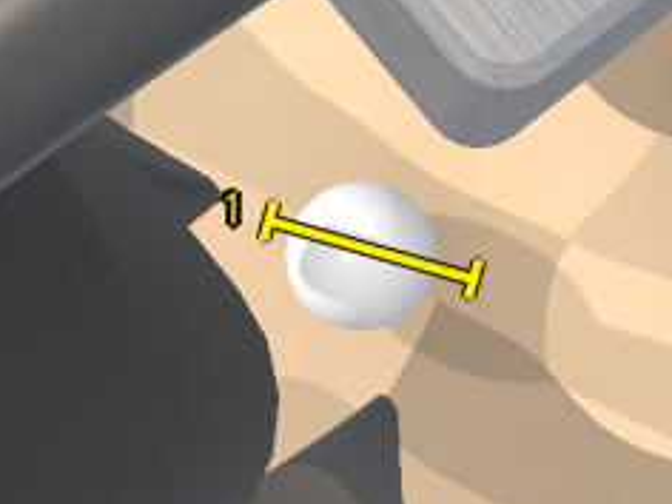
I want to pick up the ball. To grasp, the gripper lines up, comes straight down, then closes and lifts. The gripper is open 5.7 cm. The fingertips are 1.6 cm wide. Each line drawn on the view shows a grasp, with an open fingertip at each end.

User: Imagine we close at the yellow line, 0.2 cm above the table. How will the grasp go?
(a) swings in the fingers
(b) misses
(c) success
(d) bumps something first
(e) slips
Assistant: c
